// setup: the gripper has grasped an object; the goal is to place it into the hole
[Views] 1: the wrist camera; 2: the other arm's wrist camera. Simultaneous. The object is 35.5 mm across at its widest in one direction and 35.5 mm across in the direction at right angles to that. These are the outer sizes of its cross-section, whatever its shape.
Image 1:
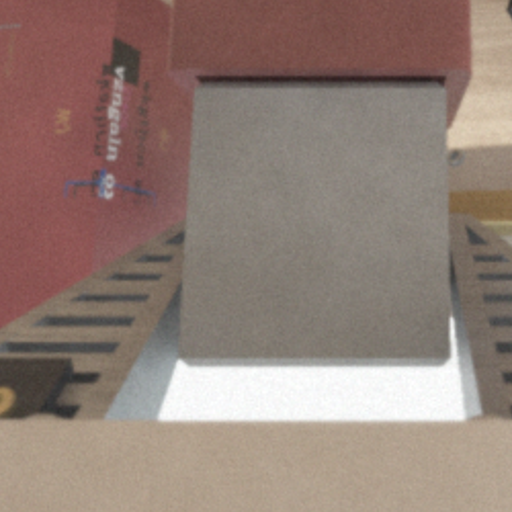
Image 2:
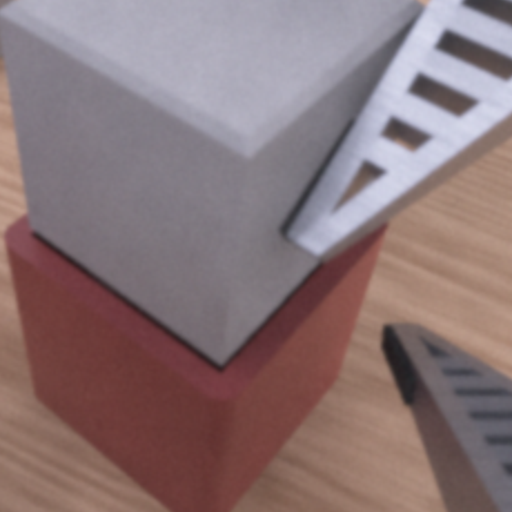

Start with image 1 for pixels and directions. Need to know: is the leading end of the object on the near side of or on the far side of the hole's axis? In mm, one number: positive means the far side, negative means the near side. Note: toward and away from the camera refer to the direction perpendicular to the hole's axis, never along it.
0.0
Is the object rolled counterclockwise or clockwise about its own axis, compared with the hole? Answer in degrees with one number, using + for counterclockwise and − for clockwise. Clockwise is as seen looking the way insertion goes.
0.0
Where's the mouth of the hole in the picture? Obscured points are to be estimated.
(330, 105)
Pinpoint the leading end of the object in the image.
(330, 108)
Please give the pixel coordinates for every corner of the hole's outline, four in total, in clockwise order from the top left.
(194, 76), (446, 76), (432, 127), (242, 127)
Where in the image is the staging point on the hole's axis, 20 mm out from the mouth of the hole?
(327, 228)
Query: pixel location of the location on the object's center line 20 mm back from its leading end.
(327, 231)
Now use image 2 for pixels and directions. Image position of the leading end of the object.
(200, 225)
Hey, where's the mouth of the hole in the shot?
(200, 227)
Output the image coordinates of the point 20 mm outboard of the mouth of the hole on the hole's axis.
(208, 126)
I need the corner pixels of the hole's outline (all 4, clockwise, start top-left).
(29, 234), (185, 117), (364, 220), (220, 373)
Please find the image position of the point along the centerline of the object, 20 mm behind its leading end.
(208, 123)
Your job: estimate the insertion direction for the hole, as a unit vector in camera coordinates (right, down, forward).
[-0.05, 0.69, 0.73]
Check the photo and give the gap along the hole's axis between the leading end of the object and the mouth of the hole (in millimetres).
0.6
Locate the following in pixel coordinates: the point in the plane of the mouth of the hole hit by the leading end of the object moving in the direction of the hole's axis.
(200, 227)
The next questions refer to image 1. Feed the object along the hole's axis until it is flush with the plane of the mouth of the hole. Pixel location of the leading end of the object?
(330, 105)
